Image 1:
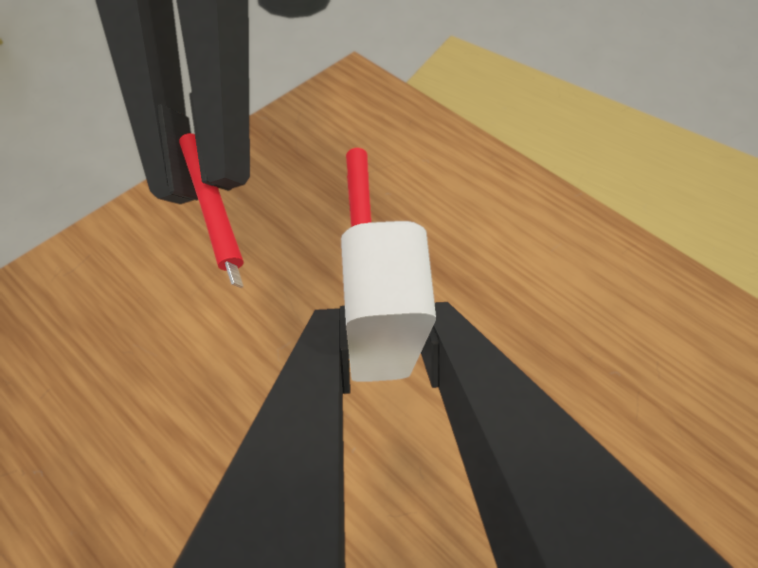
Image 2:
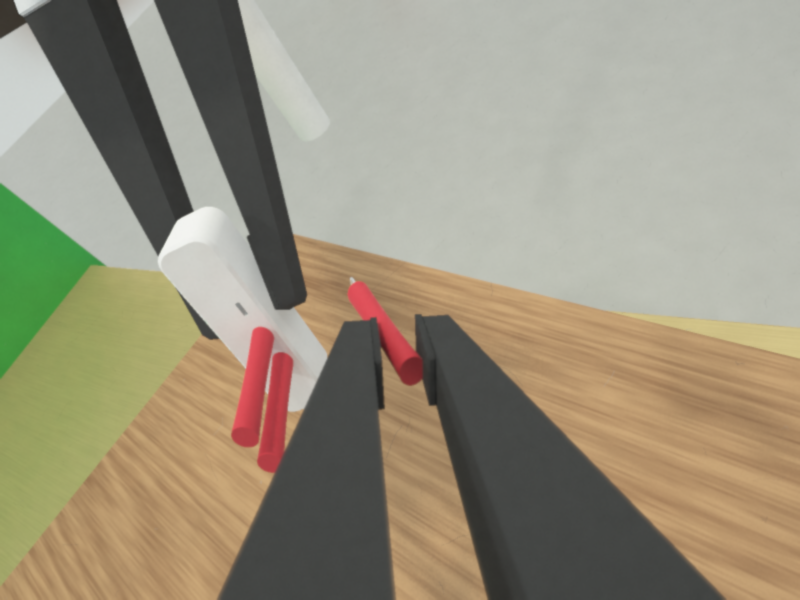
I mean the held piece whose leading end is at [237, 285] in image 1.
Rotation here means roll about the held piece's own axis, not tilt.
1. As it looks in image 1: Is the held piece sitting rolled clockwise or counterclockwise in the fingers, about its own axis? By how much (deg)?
Clockwise, 5 degrees

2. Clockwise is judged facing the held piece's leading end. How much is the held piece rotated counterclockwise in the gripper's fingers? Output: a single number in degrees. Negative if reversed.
-5
